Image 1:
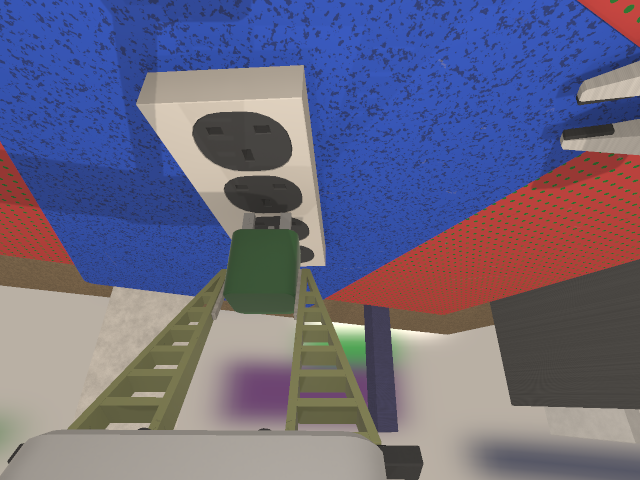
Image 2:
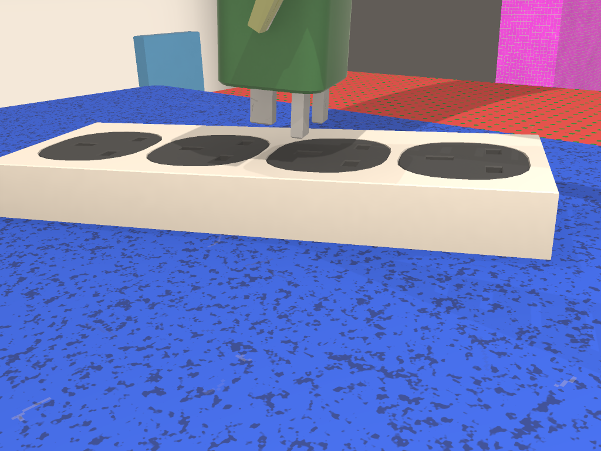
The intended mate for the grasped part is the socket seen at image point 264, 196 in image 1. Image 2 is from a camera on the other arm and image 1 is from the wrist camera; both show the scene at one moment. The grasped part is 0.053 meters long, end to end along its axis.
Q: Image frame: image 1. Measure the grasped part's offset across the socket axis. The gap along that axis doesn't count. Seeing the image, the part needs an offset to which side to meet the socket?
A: The left
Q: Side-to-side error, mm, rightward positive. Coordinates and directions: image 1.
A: 5.5 mm
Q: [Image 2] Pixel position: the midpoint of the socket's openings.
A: (329, 153)
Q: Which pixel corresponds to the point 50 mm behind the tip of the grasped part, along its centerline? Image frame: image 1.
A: (263, 298)
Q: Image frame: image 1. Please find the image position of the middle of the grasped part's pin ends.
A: (270, 222)
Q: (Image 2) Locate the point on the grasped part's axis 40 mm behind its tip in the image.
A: (286, 0)
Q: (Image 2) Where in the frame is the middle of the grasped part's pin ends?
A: (283, 125)
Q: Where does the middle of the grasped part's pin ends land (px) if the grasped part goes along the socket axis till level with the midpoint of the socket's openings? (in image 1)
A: (271, 209)
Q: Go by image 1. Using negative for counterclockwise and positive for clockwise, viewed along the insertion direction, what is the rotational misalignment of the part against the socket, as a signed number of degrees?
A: +3°
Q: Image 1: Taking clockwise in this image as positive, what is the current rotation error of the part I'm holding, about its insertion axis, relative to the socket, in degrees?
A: +3°
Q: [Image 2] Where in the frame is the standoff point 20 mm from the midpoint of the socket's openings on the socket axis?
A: (328, 94)
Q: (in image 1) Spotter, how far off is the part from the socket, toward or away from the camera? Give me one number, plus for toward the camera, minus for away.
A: -14.5 mm
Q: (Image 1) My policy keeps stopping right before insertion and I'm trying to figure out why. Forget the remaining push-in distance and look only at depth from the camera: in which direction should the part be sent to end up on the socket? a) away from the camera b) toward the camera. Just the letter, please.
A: b
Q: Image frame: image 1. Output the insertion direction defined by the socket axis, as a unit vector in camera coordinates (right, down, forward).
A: [0.02, -0.90, 0.43]
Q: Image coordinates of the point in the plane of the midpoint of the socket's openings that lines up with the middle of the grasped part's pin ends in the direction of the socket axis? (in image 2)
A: (284, 152)
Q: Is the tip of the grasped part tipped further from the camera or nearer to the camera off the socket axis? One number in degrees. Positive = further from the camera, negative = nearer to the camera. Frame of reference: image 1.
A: 5
